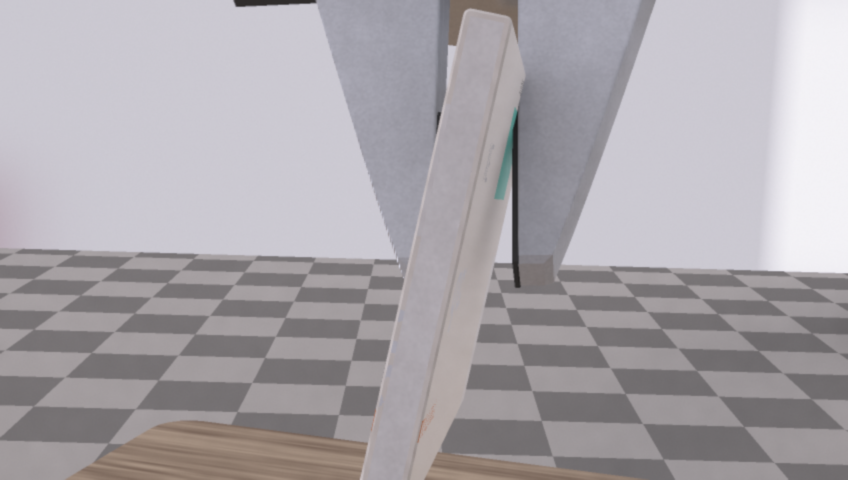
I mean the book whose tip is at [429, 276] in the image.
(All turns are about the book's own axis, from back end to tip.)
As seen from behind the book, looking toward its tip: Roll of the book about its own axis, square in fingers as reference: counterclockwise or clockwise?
counterclockwise
